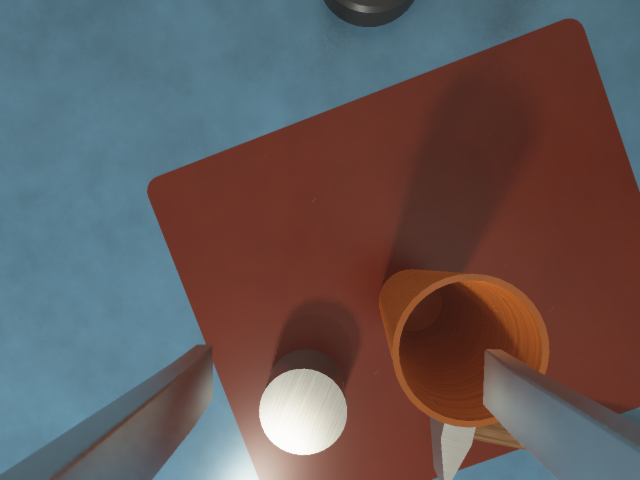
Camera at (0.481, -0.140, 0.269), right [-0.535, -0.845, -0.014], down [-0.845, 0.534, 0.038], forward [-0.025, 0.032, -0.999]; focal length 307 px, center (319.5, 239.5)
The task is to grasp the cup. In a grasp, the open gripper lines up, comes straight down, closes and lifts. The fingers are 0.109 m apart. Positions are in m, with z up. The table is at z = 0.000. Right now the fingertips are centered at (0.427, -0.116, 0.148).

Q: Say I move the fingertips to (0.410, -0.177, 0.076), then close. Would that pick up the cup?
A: Yes.

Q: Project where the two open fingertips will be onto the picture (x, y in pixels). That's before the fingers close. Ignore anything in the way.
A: (348, 291) and (522, 294)
